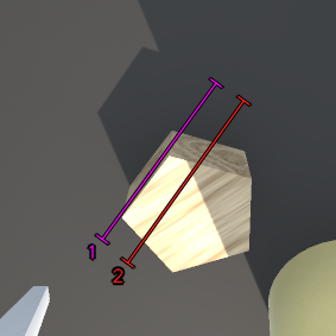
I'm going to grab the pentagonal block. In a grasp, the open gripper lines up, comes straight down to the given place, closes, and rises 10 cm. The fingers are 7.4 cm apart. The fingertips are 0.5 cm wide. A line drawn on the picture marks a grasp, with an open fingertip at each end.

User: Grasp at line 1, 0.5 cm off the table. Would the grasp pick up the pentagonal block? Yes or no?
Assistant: Yes
